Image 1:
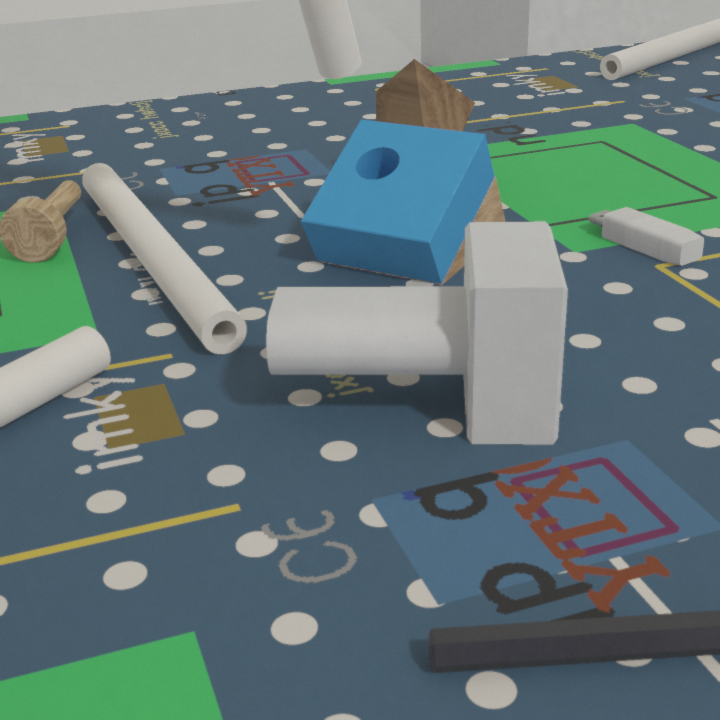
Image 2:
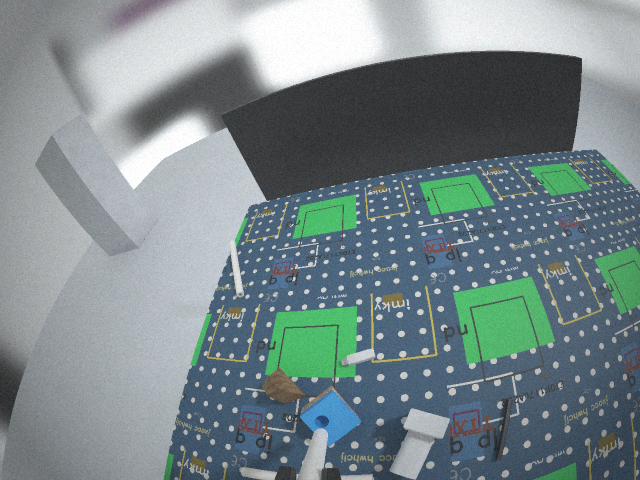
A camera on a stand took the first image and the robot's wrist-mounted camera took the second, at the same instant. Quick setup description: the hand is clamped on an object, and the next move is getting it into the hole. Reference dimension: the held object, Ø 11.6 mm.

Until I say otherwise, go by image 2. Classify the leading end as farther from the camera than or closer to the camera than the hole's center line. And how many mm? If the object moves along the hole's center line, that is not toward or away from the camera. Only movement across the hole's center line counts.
1.2 mm farther

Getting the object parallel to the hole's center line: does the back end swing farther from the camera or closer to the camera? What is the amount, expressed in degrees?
3.9 degrees farther

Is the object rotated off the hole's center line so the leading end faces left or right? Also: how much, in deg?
3.0 degrees right
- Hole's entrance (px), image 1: (377, 163)
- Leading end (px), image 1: (339, 65)
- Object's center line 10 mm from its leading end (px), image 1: (330, 32)
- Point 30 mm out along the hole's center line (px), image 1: (350, 81)
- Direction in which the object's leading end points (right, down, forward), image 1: [0.22, 0.64, 0.74]
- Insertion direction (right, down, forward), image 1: [0.26, 0.58, 0.77]
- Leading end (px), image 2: (320, 434)
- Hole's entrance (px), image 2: (321, 421)
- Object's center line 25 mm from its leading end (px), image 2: (318, 443)
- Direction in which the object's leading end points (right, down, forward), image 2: [0.06, 0.45, 0.89]
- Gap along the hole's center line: 35.6 mm
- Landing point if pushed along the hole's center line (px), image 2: (321, 422)
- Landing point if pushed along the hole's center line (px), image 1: (372, 163)
